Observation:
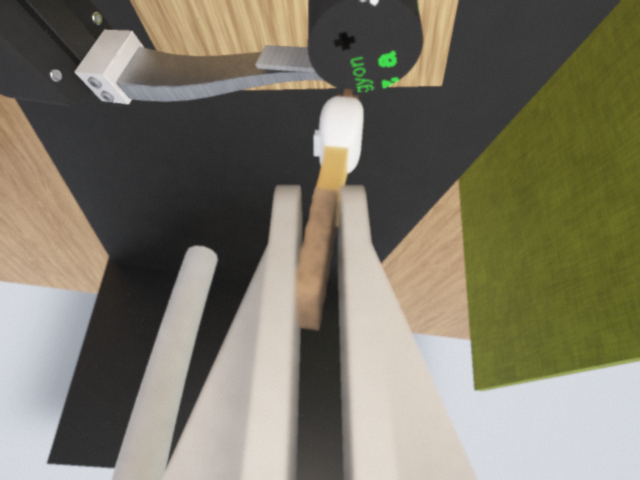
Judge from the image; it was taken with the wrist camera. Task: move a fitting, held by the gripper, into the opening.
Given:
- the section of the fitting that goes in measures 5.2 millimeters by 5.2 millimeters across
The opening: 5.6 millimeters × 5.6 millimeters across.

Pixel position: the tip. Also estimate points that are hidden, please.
[348, 97]
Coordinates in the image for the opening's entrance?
[344, 41]
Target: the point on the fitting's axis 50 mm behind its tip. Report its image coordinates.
[317, 253]
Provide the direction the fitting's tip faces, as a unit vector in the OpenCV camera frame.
[0.15, -0.77, 0.62]
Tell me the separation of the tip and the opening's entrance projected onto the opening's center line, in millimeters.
18.6 mm
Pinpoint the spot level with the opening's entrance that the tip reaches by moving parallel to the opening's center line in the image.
[345, 46]
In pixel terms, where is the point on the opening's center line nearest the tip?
[346, 93]
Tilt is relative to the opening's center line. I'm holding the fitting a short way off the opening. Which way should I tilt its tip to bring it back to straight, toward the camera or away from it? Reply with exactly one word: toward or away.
toward
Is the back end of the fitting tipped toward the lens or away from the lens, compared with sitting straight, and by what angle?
Toward the lens, 13°
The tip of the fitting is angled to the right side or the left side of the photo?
It is angled to the right side.
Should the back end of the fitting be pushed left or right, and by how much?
Right, 8°
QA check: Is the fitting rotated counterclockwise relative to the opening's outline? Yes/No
No
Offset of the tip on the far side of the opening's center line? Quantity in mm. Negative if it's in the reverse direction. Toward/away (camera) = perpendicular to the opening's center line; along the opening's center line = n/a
1.6
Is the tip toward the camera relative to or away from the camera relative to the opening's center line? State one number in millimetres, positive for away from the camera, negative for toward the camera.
1.6
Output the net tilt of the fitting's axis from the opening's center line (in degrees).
15 deg
